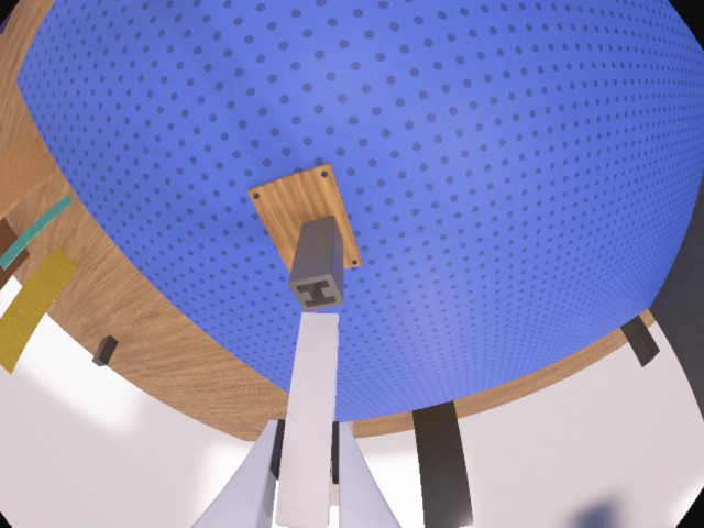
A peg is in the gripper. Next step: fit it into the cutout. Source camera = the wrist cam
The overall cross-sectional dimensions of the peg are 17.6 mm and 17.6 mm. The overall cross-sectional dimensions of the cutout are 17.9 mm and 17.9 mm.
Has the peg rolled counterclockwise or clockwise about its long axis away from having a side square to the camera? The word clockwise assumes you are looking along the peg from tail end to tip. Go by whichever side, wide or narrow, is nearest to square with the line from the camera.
Counterclockwise
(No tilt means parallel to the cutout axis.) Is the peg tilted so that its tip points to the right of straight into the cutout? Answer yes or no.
yes
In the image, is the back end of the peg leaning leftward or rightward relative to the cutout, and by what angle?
Leftward, 2°
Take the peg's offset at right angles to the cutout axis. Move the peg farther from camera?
No
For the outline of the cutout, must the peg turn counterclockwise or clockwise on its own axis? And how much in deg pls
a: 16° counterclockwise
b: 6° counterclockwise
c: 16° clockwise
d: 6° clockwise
a
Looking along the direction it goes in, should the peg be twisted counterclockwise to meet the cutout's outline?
Yes.
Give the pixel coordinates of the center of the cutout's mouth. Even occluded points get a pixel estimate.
x=316, y=294
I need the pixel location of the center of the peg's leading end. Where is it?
x=321, y=322
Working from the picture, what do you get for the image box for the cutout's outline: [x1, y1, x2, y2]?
[296, 280, 335, 306]
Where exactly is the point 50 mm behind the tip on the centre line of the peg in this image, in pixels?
x=312, y=416
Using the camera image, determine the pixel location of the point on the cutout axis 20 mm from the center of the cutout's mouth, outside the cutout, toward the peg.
x=313, y=322
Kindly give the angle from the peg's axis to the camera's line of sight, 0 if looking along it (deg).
53°
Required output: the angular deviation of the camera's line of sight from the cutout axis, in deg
47°
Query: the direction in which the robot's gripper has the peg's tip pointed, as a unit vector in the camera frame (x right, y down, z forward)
[0.03, -0.66, 0.75]
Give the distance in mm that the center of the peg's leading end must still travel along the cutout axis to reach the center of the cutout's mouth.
18 mm
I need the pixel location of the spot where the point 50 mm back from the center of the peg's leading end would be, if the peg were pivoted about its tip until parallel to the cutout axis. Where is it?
x=315, y=416
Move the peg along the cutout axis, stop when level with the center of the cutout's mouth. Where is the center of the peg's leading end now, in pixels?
x=323, y=297
